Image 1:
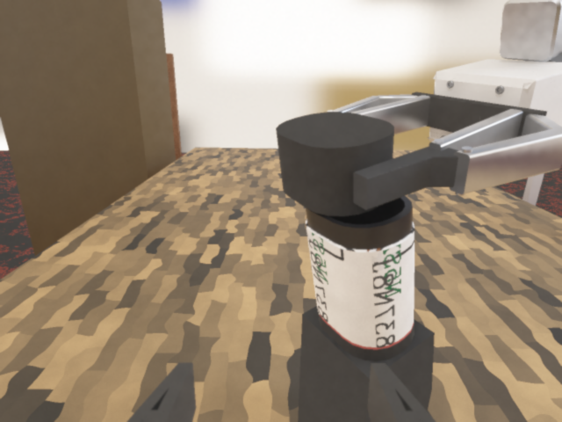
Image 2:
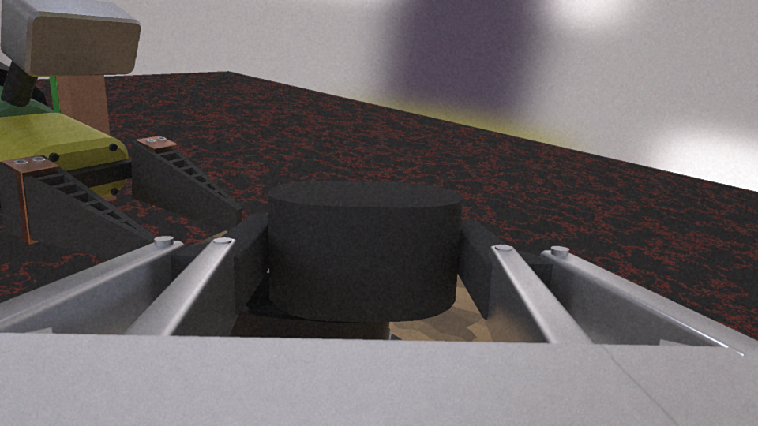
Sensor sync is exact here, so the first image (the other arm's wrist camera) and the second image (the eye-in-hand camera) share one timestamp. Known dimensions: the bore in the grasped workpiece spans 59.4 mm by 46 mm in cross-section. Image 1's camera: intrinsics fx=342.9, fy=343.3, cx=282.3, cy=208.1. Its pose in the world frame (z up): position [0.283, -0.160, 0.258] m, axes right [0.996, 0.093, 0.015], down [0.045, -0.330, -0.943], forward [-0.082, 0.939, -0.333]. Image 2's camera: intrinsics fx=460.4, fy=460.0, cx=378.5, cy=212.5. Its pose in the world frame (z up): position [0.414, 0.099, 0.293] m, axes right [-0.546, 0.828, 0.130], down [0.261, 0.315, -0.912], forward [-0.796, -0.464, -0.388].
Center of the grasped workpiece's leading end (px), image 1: (334, 188)
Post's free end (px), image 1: (355, 202)
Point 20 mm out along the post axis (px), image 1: (352, 165)
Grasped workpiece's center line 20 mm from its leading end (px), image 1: (332, 154)
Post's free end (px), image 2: (310, 292)
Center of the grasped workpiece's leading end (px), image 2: (363, 290)
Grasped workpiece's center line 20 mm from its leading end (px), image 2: (364, 235)
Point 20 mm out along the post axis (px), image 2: (315, 237)
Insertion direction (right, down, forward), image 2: [-0.12, 0.97, 0.20]
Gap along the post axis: 2.8 mm
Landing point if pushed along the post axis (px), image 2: (362, 298)
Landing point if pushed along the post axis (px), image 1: (334, 192)
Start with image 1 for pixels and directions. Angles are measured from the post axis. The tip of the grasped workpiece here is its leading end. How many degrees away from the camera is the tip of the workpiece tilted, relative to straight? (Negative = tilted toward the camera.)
4°
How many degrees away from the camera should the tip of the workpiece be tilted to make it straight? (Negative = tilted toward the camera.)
-4°
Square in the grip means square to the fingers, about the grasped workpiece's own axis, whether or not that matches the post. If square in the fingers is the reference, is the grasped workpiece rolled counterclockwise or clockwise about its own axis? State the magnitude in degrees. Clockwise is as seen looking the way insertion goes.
2° counterclockwise
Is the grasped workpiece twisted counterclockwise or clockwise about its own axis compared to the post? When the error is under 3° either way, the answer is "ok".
ok
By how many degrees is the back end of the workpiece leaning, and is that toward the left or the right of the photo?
3°, toward the right.
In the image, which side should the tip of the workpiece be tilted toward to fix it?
Right
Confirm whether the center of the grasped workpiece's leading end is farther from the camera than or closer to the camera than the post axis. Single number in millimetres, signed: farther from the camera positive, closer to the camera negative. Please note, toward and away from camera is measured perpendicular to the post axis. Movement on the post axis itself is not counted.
14.7
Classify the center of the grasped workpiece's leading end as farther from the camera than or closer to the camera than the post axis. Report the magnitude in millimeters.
14.7 mm farther
